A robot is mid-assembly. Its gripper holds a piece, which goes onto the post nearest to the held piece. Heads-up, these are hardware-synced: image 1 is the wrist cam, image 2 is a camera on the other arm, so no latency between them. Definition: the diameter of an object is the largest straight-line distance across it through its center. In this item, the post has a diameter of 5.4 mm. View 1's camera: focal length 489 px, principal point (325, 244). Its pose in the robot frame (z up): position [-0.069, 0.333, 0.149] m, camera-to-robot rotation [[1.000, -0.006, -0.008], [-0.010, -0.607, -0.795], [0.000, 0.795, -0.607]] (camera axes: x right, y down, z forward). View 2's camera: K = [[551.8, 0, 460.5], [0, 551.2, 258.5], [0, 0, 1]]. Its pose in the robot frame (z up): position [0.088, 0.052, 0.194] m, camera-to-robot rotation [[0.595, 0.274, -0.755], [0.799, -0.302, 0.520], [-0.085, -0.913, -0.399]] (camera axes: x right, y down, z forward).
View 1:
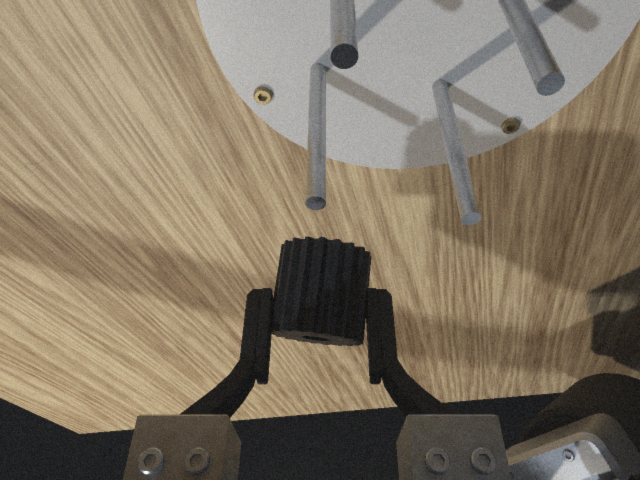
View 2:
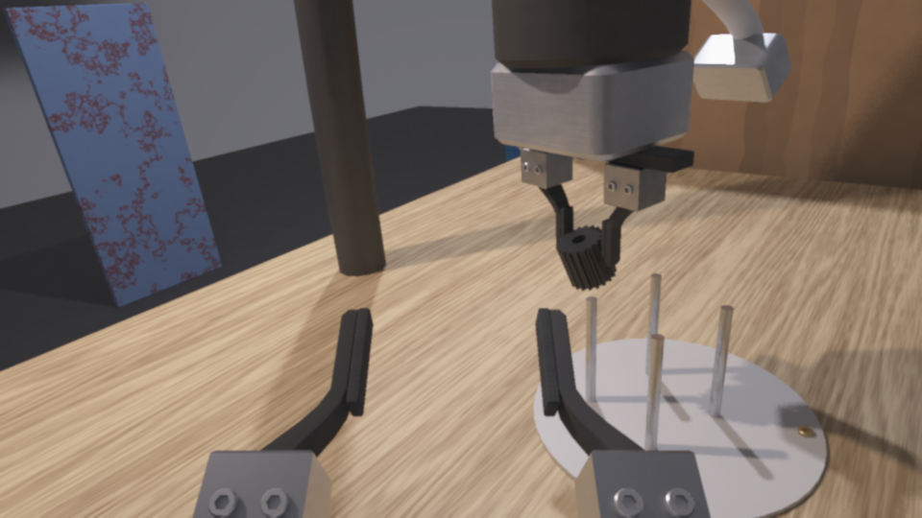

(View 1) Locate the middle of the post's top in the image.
(315, 203)

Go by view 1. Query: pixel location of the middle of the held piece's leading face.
(326, 251)

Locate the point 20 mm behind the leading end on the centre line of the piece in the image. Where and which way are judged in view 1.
(316, 332)

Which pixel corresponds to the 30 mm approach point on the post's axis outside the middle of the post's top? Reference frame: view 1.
(314, 302)

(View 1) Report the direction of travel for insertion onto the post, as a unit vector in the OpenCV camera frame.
[0.00, -0.79, 0.61]

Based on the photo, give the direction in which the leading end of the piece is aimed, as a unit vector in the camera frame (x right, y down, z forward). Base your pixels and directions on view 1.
[0.12, -0.95, 0.30]

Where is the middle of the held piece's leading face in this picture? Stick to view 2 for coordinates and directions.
(593, 275)

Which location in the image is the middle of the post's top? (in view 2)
(591, 299)

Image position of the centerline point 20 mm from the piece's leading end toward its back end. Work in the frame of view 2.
(580, 241)

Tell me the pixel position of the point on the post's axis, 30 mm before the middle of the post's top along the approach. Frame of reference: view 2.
(592, 242)

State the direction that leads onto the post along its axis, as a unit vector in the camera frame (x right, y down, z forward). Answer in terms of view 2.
[0.09, 0.91, 0.40]

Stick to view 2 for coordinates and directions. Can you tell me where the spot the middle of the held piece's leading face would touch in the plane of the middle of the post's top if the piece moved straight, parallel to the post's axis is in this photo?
(593, 302)

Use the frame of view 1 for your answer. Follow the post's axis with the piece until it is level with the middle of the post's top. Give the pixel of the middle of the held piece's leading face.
(326, 208)

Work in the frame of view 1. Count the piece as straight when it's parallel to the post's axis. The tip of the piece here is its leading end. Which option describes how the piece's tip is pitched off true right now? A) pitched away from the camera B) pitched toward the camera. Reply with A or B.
B

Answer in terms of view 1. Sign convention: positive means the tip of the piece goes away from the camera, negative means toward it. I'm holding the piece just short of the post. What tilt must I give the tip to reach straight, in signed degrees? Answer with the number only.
19.6

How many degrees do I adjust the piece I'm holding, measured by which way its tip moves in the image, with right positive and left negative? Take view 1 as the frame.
-6.5°

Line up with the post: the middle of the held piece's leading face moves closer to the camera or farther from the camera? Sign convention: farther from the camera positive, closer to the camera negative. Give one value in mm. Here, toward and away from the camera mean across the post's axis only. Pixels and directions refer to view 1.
-2.0

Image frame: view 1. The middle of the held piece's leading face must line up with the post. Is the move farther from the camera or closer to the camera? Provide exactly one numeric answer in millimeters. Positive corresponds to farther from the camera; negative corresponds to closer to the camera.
-2.0

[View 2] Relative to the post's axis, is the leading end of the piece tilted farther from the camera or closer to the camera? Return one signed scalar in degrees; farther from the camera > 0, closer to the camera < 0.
+10.4

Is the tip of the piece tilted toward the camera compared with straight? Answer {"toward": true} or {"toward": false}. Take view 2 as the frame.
{"toward": false}

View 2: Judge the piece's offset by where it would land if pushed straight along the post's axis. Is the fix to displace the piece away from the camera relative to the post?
Yes

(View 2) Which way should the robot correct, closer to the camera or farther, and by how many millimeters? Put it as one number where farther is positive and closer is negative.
+3.3 mm
